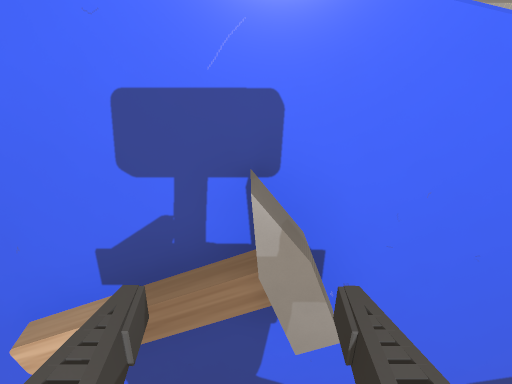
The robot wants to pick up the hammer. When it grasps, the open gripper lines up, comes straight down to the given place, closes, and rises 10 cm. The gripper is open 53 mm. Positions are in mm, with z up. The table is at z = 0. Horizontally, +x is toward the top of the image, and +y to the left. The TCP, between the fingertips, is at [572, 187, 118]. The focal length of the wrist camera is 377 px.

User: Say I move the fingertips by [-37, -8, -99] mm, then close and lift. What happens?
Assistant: It swings in the fingers, since they grip too far from its center of mass.

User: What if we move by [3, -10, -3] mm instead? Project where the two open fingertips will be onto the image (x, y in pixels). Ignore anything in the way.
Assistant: [182, 284] and [367, 284]

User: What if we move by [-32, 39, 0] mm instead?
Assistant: [36, 379] and [203, 379]

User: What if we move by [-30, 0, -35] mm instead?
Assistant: [178, 297] and [310, 297]
